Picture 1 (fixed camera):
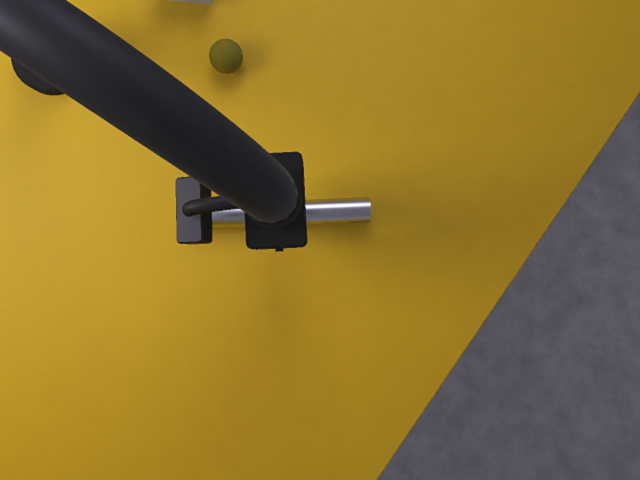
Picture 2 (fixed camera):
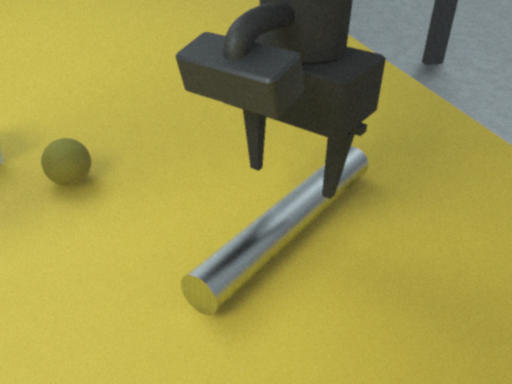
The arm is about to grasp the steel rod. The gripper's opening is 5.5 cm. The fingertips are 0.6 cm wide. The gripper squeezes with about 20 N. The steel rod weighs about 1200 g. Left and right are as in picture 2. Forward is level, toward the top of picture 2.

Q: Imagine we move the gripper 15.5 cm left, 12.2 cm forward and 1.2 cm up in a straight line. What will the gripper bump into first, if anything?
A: Nothing
